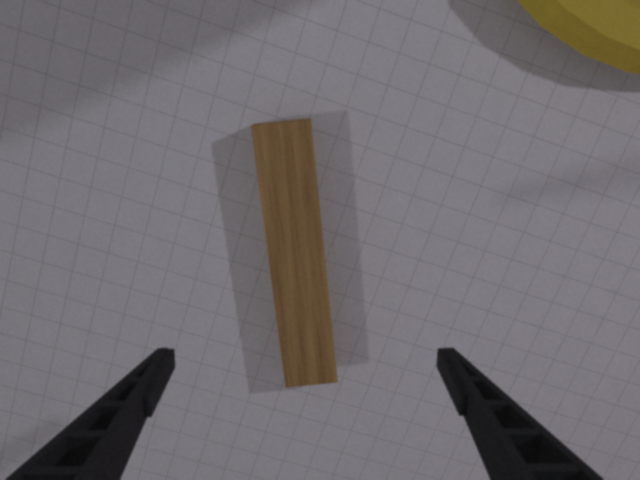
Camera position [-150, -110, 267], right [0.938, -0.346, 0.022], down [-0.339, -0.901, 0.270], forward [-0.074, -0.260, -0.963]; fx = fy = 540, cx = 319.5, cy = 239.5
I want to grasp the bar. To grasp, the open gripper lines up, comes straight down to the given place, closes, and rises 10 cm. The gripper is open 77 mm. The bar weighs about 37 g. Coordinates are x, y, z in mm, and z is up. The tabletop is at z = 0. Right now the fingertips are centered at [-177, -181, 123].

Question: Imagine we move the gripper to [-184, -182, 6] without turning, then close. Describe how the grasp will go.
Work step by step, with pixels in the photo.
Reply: Open fingertips: [219, 252] and [371, 253]
Their height above the table: 6 mm
Way in: clear.
The fingers overlap it by 10 mm from their tips.
Width at the pads: 27 mm
Once gripped, the pads press on it about 5° from head-on.
Weight: about 37 g
Center of mass: [297, 257], 2 mm horizontally from the middle of where it's gripped
The pads can hold that.
Answer: It's held firmly, and lifts cleanly.

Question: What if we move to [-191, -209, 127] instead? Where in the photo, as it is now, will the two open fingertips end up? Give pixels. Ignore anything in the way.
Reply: [170, 457] and [424, 455]

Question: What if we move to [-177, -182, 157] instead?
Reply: [143, 429] and [470, 428]

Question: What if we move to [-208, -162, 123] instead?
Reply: [50, 337] and [317, 337]
